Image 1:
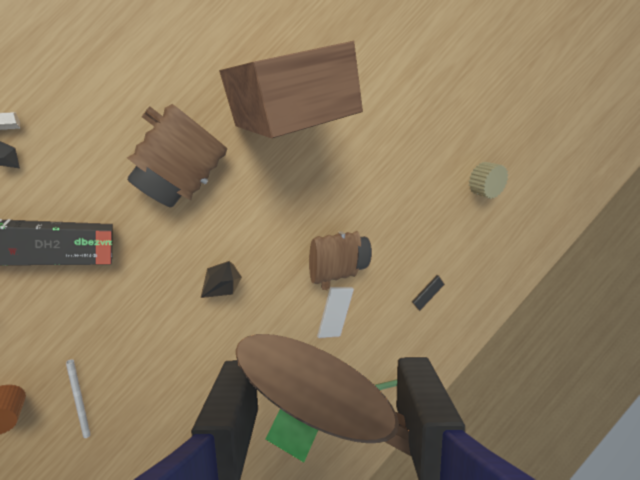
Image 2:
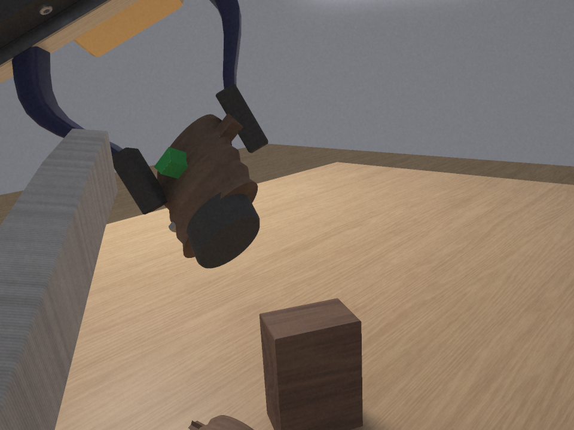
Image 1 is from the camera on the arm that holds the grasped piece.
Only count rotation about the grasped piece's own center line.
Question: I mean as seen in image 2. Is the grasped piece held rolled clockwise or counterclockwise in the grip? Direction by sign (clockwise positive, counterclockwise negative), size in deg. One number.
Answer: -27

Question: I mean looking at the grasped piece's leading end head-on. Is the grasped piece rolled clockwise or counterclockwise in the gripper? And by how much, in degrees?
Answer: Counterclockwise, 27 deg

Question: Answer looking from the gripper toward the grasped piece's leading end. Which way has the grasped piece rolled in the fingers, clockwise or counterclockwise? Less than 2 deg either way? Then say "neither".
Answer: Clockwise

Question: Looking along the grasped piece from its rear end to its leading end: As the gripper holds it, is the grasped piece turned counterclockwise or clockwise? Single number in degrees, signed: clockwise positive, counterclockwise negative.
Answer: +27
